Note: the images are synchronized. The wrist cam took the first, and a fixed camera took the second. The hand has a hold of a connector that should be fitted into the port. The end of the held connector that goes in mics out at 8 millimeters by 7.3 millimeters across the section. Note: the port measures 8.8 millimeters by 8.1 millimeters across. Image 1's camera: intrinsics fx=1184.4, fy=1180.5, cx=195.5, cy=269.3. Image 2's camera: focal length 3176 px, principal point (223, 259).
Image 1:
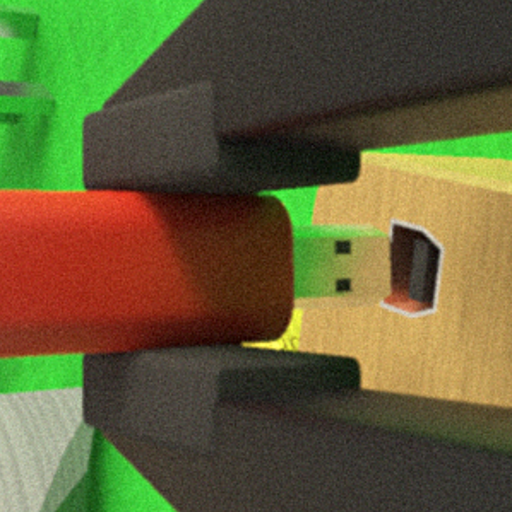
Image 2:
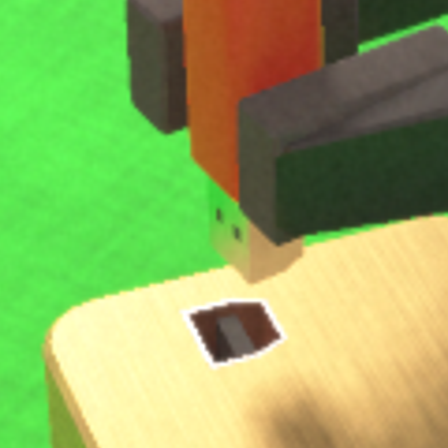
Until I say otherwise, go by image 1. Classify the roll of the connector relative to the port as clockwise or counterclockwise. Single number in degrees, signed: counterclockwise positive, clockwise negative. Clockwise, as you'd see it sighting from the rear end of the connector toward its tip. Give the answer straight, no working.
11.8
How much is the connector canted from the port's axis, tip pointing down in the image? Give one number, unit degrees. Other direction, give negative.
-0.6
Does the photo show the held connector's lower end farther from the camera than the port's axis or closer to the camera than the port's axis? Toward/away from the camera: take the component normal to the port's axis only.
closer
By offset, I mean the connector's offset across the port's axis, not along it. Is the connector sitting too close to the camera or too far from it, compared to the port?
Too close
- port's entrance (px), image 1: (412, 270)
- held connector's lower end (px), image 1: (369, 265)
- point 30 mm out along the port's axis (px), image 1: (155, 274)
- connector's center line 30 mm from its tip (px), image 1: (86, 272)
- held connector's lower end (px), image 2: (260, 254)
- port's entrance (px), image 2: (236, 329)
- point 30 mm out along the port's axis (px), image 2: (228, 102)
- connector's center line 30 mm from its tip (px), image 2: (252, 22)
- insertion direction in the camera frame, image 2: [0.03, 0.77, 0.64]
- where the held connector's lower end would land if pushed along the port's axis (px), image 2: (261, 314)
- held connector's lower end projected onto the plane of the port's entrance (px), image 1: (434, 264)
